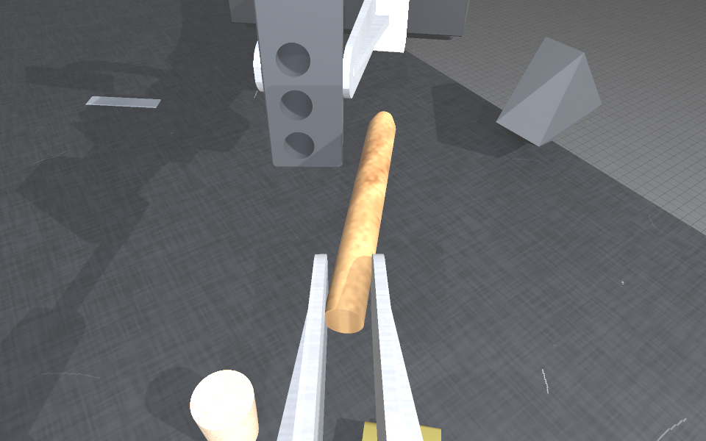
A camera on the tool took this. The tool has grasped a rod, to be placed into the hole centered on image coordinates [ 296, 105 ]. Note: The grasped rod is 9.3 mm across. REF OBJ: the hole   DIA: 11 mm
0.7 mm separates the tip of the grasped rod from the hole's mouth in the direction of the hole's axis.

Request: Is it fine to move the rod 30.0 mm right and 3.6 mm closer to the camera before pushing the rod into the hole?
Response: Not yet. That move goes the wrong way. Swing the rod's tail end 9° right and 5° closer to the camera, pivoting on its tip. Shift the rod 30.0 mm left and 3.6 mm closer to the camera. Then guide it straight in.
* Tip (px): [383, 119]
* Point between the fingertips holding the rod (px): [349, 268]
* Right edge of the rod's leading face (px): [392, 120]
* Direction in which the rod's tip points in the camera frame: [0.15, -0.69, 0.71]
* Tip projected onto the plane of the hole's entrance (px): [383, 118]
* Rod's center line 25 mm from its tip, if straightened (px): [388, 158]
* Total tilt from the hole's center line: 11°
